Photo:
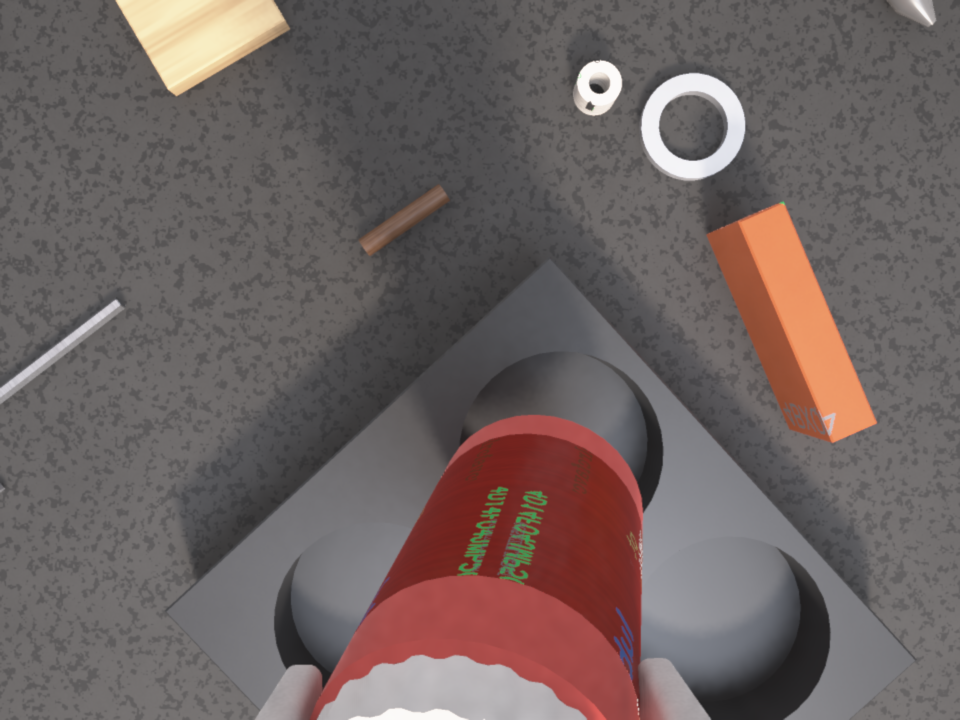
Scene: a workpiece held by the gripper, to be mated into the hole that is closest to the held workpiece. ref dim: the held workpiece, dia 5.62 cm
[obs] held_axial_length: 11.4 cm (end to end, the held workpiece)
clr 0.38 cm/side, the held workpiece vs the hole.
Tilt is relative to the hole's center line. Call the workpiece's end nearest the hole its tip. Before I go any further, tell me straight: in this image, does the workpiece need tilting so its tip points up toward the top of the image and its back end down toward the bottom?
No
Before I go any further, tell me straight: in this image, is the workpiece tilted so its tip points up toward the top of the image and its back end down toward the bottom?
Yes
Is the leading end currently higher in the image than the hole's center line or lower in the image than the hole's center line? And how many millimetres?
10.7 mm lower
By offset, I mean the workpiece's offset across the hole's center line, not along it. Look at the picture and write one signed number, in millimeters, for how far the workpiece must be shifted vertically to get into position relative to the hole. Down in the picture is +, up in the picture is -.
-10.7 mm
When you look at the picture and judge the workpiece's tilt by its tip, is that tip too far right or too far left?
The tip is too far right.
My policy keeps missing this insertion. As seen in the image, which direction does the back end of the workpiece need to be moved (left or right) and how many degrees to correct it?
Right, 11.5 degrees
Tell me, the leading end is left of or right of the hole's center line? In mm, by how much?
8.8 mm left
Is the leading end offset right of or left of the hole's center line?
left
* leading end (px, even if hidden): (540, 506)
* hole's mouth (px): (561, 453)
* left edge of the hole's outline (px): (459, 453)
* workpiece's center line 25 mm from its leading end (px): (527, 552)
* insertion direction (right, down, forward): [-0.01, -0.04, 1.00]
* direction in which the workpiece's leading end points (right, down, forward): [0.19, -0.30, 0.93]
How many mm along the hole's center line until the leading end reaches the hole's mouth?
Unclear from nearly end-on: about 24 to 51 mm. A side view would help.
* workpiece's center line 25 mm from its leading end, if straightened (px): (548, 528)
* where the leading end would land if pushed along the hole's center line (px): (533, 487)
